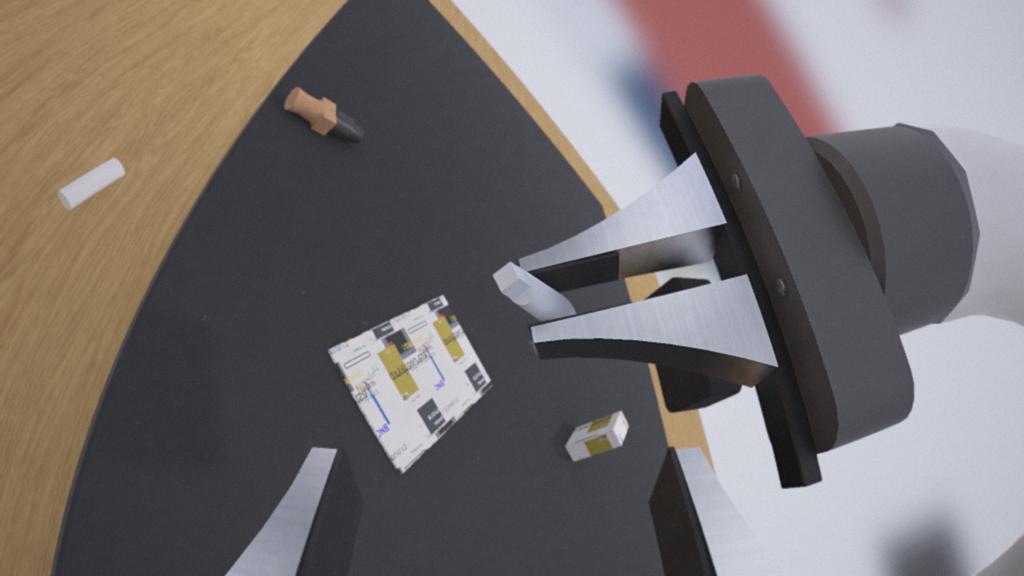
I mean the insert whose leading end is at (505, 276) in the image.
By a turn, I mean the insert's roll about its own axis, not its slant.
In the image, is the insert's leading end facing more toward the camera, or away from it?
Toward
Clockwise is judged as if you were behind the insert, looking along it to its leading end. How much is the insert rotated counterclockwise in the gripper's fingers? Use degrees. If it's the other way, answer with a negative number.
-17
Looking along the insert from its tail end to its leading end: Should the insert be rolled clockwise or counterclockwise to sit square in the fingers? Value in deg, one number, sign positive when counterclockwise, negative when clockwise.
17
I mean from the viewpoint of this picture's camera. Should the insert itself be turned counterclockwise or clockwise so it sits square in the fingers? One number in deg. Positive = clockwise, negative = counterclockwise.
17
